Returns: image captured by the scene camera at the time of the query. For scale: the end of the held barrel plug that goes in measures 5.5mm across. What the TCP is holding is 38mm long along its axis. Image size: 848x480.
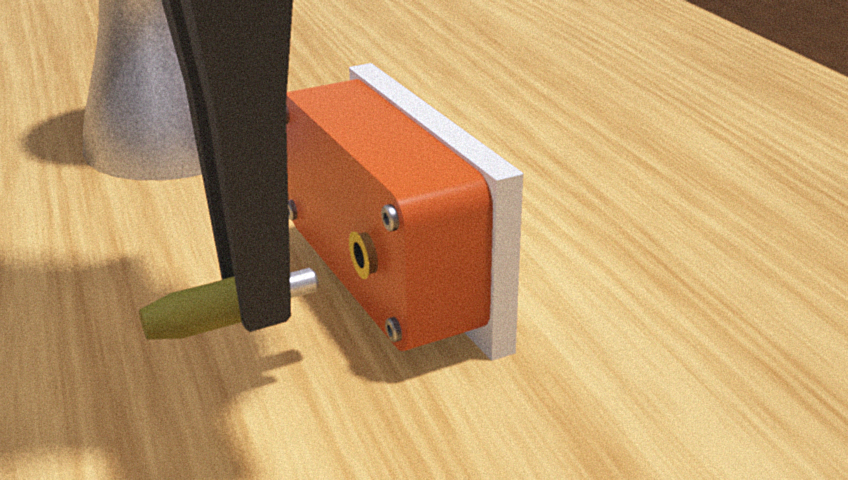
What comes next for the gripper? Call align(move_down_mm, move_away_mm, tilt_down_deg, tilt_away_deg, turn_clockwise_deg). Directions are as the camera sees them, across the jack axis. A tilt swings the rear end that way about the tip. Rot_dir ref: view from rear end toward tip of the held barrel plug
align(-2.7, -1.9, 0, 0, 0)

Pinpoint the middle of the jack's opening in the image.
(359, 255)

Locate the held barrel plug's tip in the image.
(315, 279)

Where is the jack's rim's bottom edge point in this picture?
(362, 268)

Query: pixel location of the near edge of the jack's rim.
(363, 253)

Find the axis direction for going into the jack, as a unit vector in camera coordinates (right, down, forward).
[0.89, -0.23, 0.39]

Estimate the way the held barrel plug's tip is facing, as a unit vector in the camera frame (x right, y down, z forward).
[0.89, -0.23, 0.40]

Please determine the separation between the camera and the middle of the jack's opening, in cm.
22.9 cm

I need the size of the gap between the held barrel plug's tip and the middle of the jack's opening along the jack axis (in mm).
10.7 mm

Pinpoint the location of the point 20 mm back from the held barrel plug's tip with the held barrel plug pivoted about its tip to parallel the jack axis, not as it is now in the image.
(228, 301)

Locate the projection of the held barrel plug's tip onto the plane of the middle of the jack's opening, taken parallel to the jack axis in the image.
(359, 267)
